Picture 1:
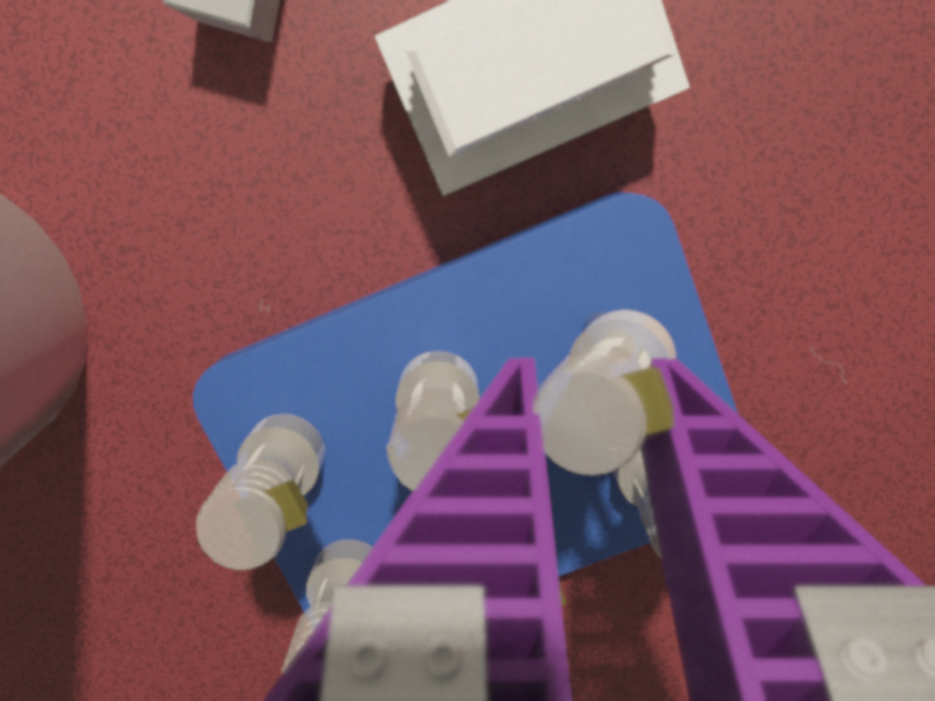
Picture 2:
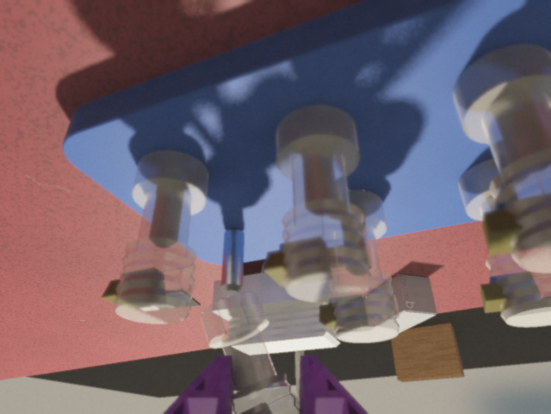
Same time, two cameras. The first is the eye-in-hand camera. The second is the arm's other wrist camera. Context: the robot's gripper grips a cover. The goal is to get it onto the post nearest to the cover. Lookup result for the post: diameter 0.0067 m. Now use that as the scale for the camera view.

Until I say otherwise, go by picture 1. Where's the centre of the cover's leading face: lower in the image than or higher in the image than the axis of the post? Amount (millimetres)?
0 mm
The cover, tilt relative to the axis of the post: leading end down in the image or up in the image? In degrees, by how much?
0°
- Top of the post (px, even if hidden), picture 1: (619, 350)
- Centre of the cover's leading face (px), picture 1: (625, 357)
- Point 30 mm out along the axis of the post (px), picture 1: (663, 402)
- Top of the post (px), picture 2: (231, 292)
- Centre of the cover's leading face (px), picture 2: (229, 306)
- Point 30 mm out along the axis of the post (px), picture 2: (225, 402)
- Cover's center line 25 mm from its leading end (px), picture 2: (260, 392)
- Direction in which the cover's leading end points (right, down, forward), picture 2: [-0.37, -0.79, 0.49]
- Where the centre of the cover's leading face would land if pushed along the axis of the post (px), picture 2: (230, 292)
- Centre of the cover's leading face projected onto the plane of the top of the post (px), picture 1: (620, 351)
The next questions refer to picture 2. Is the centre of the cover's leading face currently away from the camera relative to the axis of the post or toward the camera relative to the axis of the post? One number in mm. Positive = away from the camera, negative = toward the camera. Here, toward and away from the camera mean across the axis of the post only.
0
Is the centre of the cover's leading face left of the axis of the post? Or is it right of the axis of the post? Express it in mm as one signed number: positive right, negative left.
0
